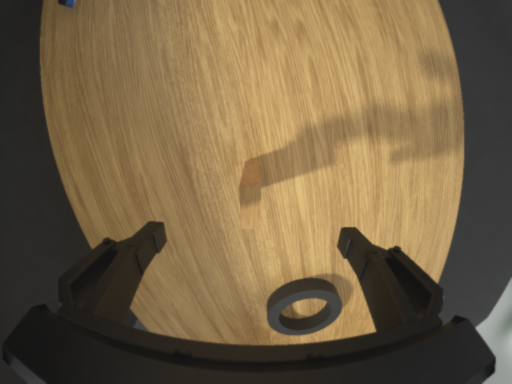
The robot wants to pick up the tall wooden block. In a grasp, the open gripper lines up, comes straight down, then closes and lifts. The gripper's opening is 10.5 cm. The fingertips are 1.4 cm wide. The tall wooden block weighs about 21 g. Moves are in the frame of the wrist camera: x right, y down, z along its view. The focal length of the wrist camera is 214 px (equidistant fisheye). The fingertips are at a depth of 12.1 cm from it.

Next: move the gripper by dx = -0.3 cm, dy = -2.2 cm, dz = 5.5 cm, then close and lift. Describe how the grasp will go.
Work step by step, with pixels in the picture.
Open fingertips: (188, 194) and (312, 198)
Their height above the table: 4.6 cm
Way in: clear.
The fingers overlap it by 3.8 cm from their tips.
Width at the pads: 1.3 cm
Once gripped, the pads press on it head-on.
Weight: about 21 g
Center of mass: (251, 188), 0.6 cm horizontally from the middle of where it's gripped
The pads can hold that.
Answer: It's held firmly, and lifts cleanly.
